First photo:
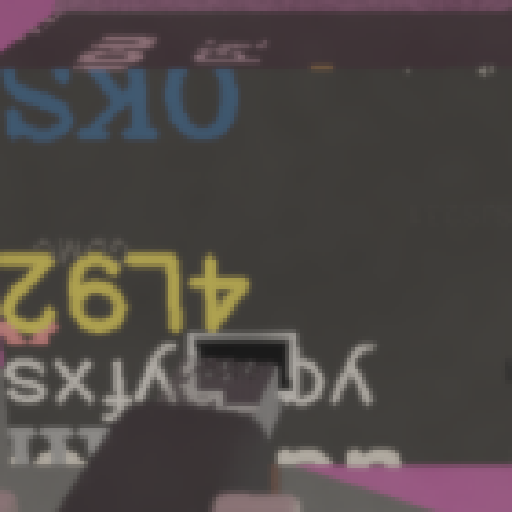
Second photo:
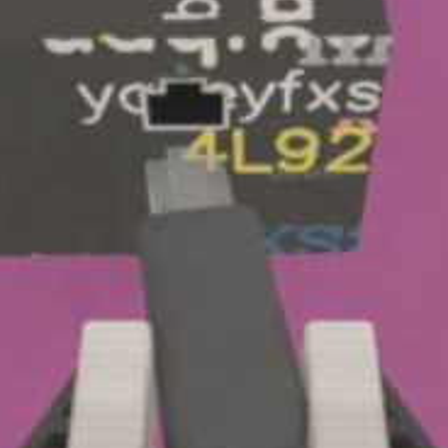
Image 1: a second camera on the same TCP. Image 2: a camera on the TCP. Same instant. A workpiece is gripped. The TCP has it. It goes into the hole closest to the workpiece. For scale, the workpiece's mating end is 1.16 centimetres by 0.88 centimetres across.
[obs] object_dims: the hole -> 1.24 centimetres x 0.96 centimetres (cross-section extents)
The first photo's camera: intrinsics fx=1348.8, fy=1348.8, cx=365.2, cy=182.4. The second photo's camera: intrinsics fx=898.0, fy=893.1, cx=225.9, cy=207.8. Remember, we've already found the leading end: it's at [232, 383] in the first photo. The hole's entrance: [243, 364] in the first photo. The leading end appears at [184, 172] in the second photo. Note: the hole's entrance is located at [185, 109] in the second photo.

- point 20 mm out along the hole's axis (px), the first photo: [224, 439]
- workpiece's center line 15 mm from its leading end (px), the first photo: [194, 455]
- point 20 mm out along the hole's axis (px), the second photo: [181, 203]
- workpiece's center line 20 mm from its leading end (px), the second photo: [203, 265]
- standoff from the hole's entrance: 11 mm
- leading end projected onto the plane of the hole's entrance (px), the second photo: [186, 121]
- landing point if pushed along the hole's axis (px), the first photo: [242, 344]
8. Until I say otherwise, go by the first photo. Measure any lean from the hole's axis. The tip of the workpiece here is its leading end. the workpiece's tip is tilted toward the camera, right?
yes
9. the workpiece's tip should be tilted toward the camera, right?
no
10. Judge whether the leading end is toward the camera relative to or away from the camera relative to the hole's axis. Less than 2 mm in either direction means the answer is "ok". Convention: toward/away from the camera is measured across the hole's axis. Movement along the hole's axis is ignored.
toward
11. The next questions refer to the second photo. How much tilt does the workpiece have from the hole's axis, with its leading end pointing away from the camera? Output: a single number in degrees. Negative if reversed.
7
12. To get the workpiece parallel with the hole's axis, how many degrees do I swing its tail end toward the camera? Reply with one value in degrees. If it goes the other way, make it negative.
-7
